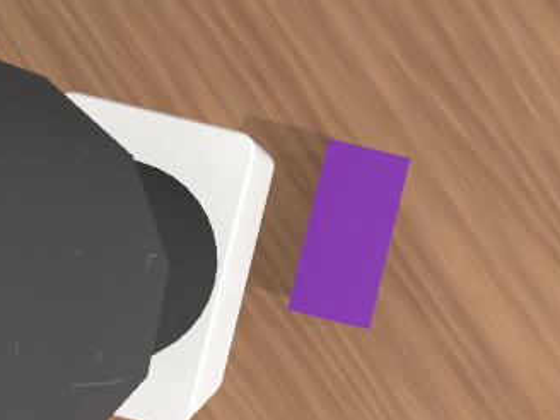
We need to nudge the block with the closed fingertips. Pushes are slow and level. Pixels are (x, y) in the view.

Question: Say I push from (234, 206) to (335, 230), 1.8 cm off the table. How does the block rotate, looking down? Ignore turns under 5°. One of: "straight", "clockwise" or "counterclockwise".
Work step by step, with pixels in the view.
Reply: In the view, it goes mostly right.
The center of mass is at (349, 234).
The push's line passes through the center of mass.
Pushing right, through the center of mass, slides it with almost no turn.
Answer: straight
